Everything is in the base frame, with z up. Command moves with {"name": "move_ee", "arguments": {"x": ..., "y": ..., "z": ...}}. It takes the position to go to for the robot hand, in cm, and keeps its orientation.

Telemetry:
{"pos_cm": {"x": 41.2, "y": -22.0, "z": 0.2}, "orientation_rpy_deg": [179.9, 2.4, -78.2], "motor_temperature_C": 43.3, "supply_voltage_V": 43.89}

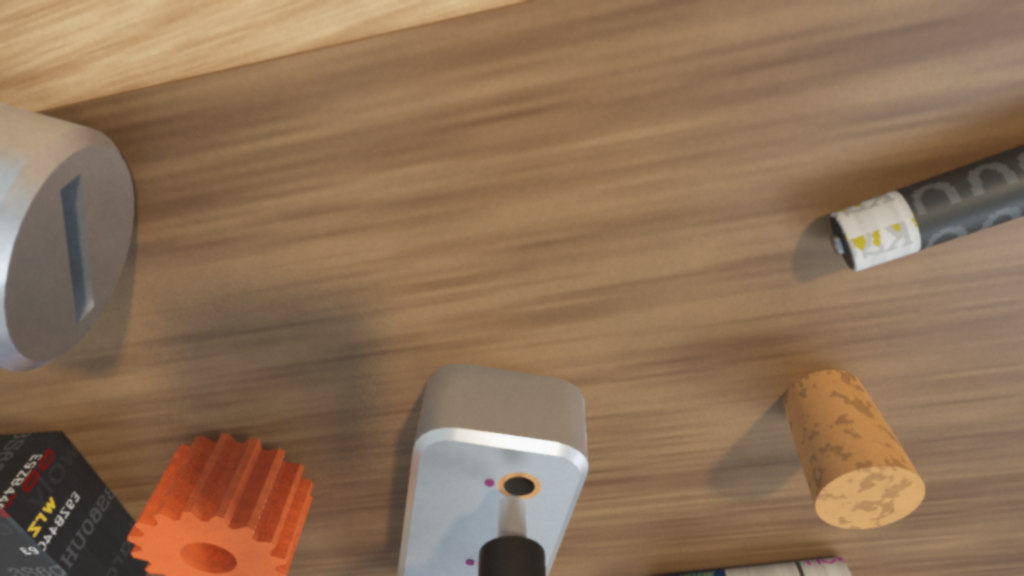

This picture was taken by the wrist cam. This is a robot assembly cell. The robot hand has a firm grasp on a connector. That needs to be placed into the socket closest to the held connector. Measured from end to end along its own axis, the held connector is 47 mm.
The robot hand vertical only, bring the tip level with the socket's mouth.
{"name": "move_ee", "arguments": {"x": 41.2, "y": -22.0, "z": -0.3}}

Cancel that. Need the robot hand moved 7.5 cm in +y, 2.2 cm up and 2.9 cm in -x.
{"name": "move_ee", "arguments": {"x": 38.3, "y": -14.5, "z": 2.4}}

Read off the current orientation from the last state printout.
[179.9, 2.4, -78.2]
